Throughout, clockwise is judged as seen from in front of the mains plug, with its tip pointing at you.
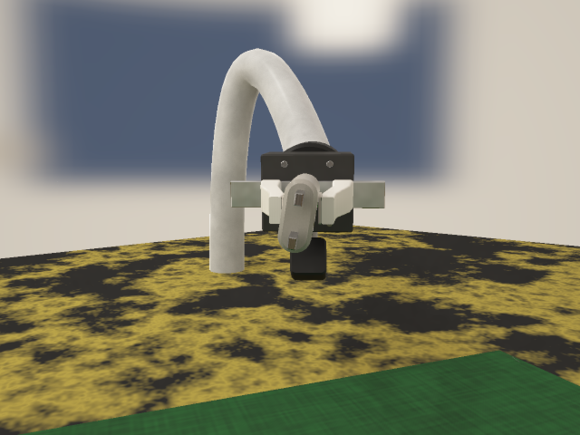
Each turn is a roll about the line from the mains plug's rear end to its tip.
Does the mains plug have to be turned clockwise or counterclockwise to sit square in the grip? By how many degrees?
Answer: Counterclockwise, 9 degrees

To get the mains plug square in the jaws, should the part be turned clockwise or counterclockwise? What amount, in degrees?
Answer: Counterclockwise, 9 degrees
